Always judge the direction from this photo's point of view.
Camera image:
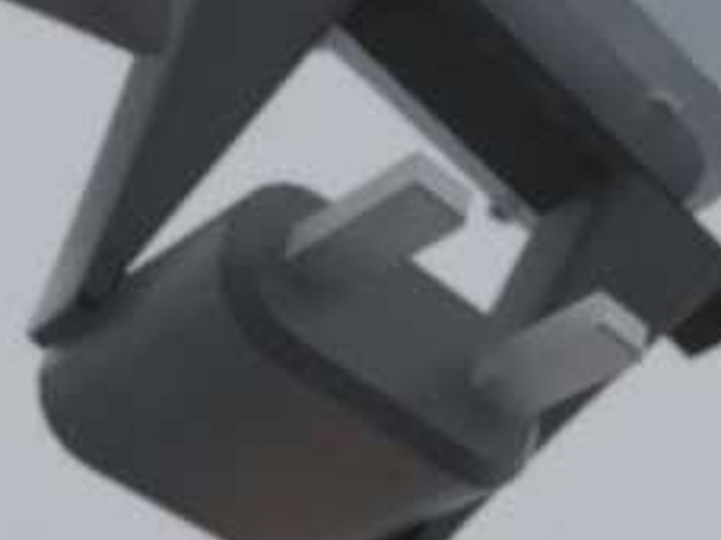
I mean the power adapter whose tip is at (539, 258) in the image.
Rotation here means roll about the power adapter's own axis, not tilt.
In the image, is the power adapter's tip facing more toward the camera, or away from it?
toward
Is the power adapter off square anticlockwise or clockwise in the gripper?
anticlockwise
